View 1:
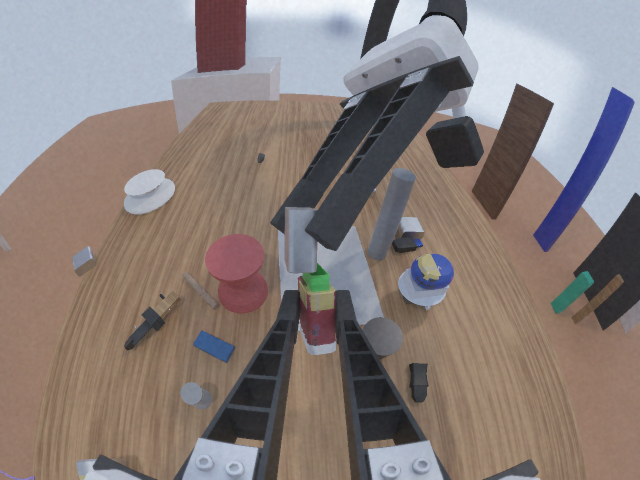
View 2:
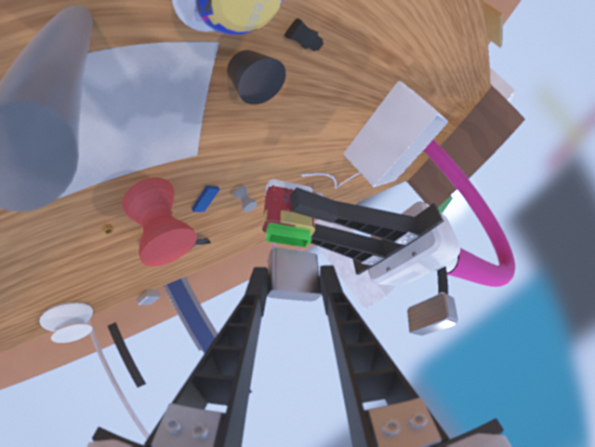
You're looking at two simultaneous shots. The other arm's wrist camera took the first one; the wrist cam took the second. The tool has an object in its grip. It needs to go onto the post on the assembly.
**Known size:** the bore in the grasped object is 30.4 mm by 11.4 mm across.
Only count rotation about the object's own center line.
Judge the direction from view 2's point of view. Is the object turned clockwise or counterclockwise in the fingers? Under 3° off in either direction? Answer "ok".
clockwise
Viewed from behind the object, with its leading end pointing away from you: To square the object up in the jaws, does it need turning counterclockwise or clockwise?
counterclockwise
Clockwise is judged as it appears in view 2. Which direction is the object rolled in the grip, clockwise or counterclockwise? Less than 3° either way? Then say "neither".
clockwise
